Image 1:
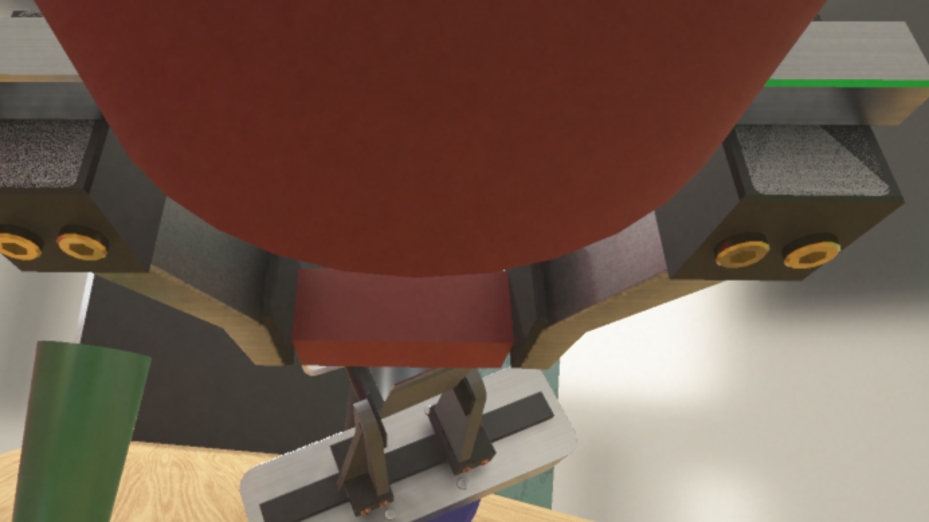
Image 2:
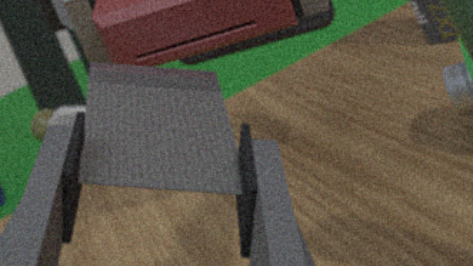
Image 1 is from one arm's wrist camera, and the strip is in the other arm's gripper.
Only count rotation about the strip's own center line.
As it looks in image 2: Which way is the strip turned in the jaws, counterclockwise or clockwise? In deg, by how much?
clockwise, 3°
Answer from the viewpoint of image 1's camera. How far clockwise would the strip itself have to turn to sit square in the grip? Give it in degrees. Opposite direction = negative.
3
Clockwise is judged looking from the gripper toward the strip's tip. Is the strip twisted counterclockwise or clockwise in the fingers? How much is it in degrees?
clockwise, 3°
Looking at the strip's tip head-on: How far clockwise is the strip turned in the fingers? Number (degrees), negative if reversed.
-3
